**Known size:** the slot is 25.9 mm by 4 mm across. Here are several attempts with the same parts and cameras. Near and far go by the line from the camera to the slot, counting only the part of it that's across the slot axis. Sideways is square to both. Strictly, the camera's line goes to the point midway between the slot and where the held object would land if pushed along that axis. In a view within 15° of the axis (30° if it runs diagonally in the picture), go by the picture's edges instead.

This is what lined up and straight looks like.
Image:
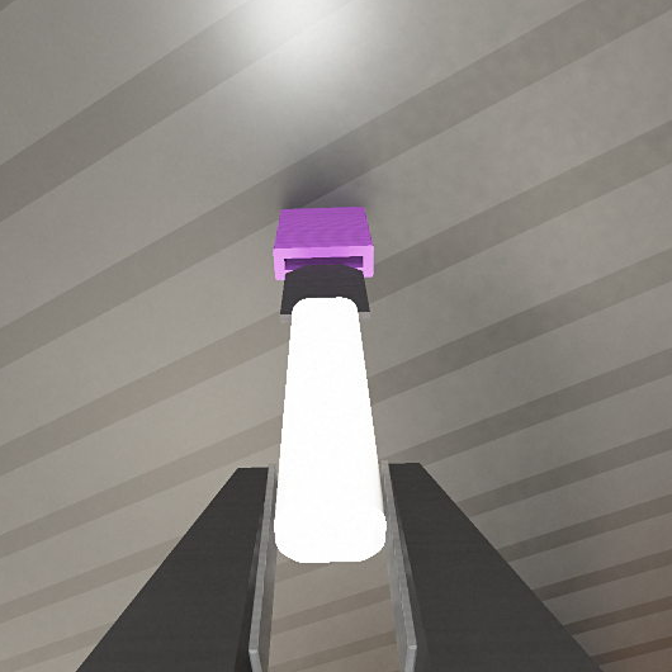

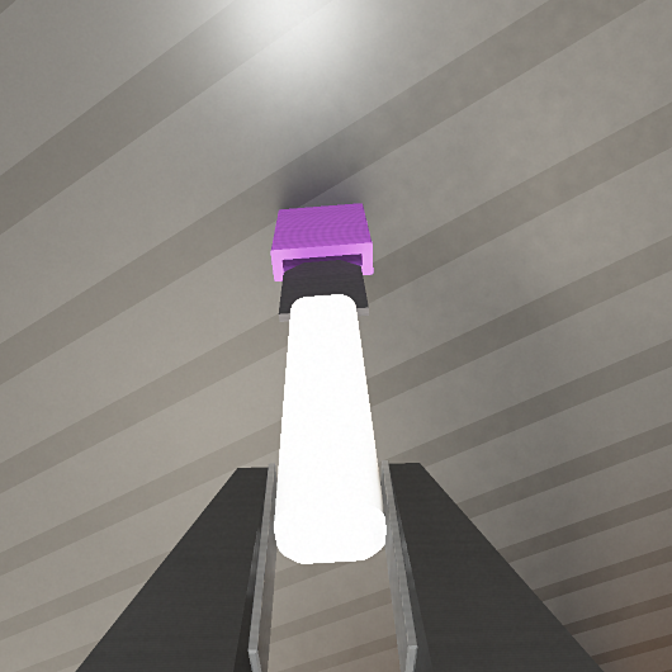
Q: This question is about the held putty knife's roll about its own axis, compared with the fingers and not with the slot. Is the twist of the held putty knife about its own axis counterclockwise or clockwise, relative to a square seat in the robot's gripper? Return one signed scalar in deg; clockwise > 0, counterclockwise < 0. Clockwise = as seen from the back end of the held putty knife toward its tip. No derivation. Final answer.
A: -2
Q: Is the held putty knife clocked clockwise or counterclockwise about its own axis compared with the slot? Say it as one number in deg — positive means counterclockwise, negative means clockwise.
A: 0
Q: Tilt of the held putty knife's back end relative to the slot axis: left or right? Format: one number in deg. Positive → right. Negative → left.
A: 0
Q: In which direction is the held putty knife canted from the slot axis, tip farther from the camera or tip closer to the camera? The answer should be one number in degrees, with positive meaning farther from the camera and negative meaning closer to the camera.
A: 0
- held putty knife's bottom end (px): (322, 263)

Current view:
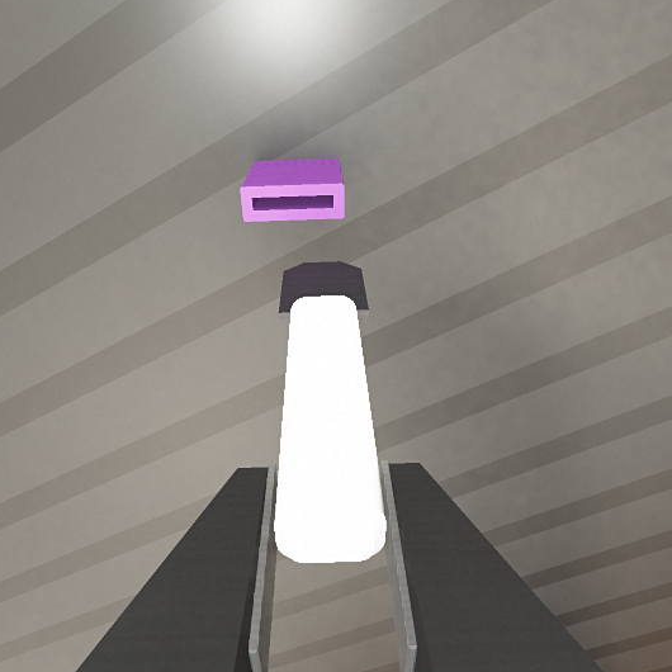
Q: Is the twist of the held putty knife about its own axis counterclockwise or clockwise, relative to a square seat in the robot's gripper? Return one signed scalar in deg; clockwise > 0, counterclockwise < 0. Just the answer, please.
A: 0
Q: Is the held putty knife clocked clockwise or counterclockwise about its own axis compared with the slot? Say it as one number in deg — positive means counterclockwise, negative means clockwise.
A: 0
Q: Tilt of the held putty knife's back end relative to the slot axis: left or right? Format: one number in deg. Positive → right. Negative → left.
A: 1
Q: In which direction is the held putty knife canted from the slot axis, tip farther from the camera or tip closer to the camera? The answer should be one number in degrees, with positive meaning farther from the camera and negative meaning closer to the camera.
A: -2
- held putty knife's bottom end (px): (322, 263)

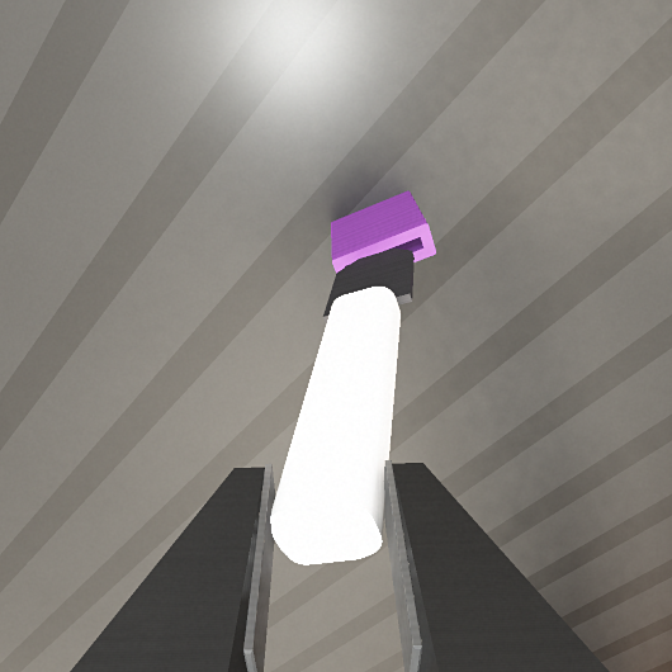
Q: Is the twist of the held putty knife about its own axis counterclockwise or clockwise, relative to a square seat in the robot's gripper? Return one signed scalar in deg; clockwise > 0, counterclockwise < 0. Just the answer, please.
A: -19
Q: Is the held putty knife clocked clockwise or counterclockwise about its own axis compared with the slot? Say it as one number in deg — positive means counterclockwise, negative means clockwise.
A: -2
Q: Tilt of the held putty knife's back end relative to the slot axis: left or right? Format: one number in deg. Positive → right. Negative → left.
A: -9
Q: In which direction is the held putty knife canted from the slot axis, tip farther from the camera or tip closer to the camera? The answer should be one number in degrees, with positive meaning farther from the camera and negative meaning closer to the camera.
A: -1
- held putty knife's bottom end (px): (376, 255)

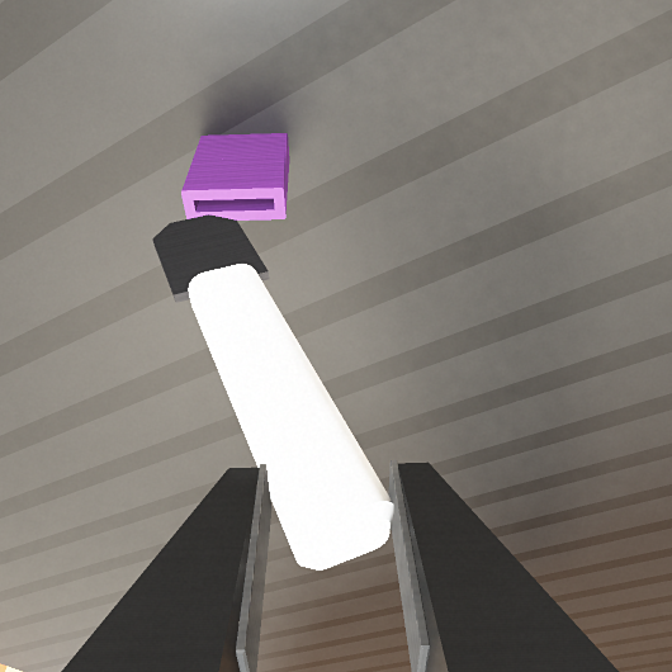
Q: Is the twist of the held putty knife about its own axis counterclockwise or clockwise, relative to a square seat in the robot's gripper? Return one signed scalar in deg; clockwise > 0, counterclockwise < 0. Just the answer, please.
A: 0
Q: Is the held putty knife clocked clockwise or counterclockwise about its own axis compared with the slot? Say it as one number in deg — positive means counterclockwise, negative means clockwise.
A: 0
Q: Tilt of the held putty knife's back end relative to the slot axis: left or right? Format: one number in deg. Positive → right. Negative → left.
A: 20
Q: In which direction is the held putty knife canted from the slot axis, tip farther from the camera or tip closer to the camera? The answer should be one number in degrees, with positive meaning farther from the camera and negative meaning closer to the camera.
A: 9
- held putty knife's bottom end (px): (189, 220)

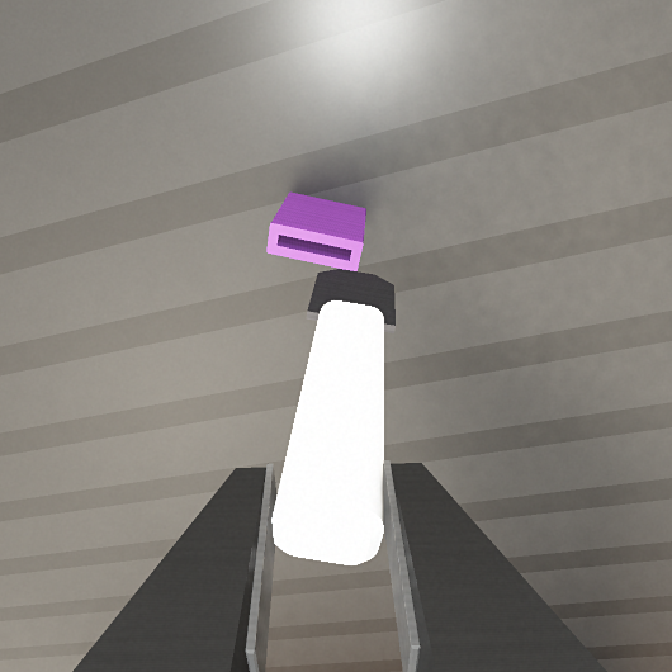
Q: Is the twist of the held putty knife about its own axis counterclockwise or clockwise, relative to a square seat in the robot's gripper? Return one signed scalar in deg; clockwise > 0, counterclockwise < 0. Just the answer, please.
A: 10
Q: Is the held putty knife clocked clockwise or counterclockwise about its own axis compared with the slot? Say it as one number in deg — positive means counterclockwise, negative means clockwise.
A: 3
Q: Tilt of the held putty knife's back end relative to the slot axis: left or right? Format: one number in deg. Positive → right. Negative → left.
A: 0
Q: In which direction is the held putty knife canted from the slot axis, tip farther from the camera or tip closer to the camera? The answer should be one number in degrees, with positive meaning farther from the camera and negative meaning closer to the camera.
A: 0
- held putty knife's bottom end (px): (356, 273)

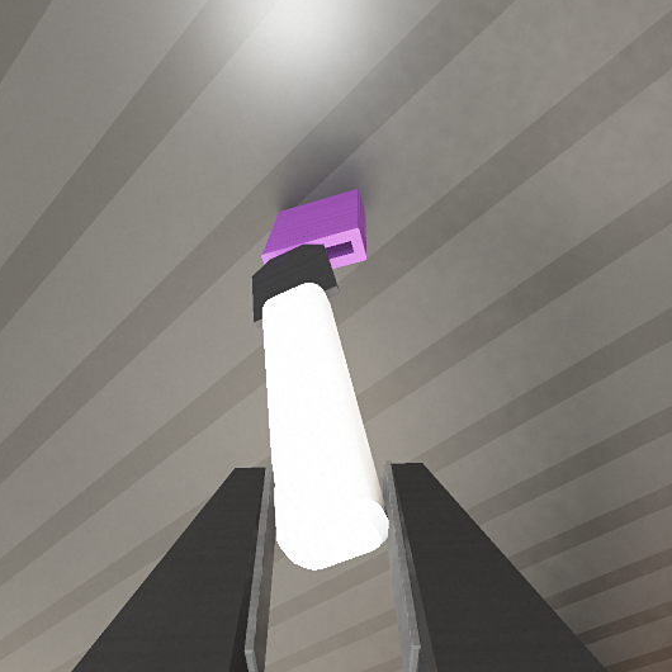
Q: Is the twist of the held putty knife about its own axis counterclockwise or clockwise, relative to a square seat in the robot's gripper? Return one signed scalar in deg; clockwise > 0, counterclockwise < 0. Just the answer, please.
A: -21
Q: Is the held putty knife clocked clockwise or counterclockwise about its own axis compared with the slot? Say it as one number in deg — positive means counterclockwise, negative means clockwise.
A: 6
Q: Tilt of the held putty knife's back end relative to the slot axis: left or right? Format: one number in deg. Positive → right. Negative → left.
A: 10
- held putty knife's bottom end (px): (287, 253)
